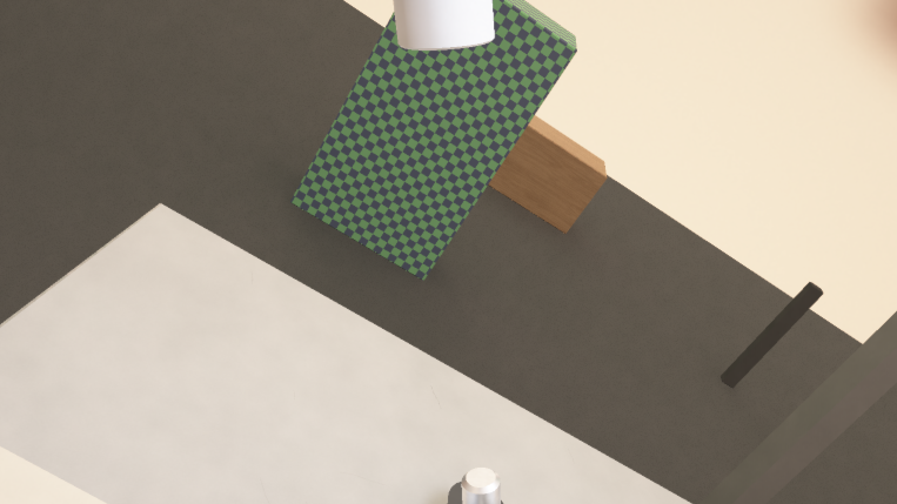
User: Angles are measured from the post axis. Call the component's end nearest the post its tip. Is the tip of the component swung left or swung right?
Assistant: It's swung right.

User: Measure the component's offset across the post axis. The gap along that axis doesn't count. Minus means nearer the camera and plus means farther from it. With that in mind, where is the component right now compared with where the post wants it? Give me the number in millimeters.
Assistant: +3.8 mm

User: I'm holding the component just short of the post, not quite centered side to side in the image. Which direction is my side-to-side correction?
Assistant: Rightward.

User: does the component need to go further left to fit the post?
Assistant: no
